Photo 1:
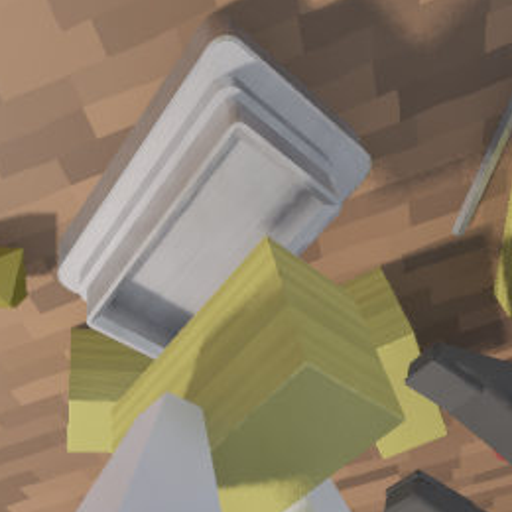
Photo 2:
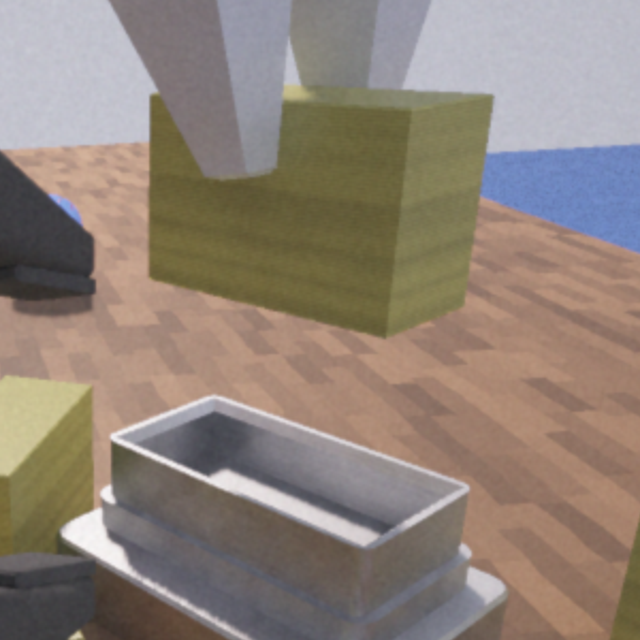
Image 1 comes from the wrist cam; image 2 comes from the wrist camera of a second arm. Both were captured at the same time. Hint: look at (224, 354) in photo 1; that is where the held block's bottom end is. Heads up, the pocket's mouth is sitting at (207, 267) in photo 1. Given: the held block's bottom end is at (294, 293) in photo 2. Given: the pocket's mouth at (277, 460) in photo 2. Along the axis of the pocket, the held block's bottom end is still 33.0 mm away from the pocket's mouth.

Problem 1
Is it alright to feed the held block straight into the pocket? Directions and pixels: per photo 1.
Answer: Yes. It's lined up and straight, so slide it straight in.
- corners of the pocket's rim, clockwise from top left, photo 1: (238, 140), (326, 208), (183, 363), (100, 320)
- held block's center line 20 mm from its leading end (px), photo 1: (237, 425)
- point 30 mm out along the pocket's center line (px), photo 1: (223, 348)
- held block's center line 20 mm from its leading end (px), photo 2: (303, 179)
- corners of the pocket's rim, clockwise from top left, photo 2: (128, 437), (215, 402), (448, 486), (361, 537)
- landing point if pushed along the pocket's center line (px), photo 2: (282, 459)
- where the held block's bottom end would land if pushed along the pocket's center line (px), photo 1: (205, 264)
